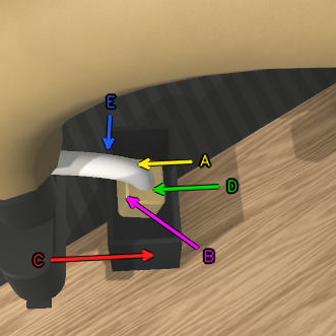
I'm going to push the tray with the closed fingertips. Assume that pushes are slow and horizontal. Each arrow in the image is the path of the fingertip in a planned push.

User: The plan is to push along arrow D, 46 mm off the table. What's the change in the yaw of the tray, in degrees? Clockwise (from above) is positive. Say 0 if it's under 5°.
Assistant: 0
